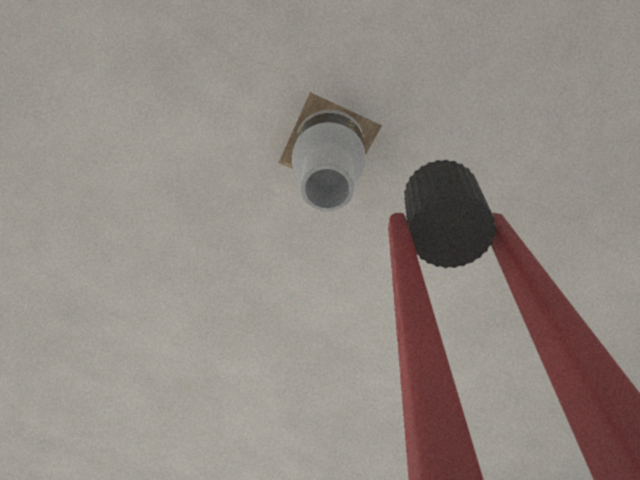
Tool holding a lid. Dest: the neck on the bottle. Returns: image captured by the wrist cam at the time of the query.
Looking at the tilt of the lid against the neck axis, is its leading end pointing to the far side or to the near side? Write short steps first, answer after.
If it were straight, the lid would be seen about 31° from end-on
It's seen about 26° from end-on
Its tail end leans 31 - 26 = 5° to the near side, so its leading end points to the far side
Answer: Far side

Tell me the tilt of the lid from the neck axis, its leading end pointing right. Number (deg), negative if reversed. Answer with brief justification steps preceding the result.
Leading end at (440, 193)
20 mm back along its center line: (448, 221)
If it were straight, that would be at (452, 226)
The difference has a component of 3.8 px left
At about 3.44 px/mm, that's 3.8 / 3.44 = 1.1 mm
Its tail end leans asin(1.1 / 20) = 3° that way, so its leading end points right
Answer: 3

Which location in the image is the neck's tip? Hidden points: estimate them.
(327, 189)

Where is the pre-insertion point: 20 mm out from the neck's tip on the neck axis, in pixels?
(325, 220)

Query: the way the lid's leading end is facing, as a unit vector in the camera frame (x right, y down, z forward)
[0.11, -0.50, 0.86]

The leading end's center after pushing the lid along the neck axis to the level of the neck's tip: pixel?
(439, 189)
